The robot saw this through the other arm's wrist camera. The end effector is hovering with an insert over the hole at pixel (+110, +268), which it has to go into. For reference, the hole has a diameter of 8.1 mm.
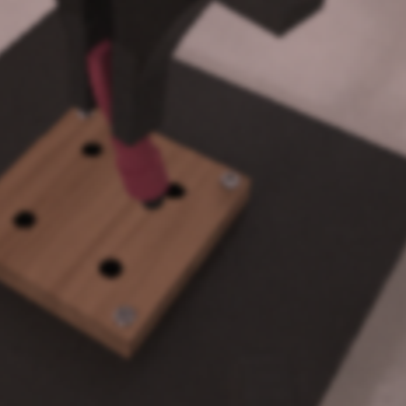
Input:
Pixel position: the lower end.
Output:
(153, 201)

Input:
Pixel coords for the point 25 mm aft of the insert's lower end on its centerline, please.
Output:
(131, 140)

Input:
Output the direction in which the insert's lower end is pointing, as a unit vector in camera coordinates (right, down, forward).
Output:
[0.29, 0.68, 0.67]

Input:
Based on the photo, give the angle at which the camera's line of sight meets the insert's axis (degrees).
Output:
43

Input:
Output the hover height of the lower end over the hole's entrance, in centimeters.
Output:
2.9

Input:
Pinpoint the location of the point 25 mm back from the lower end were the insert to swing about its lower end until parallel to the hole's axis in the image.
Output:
(158, 140)

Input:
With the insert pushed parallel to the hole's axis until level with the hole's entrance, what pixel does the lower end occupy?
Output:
(148, 261)

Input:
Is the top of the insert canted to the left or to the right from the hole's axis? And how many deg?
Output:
16 degrees left

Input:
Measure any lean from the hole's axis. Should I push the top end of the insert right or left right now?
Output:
Right
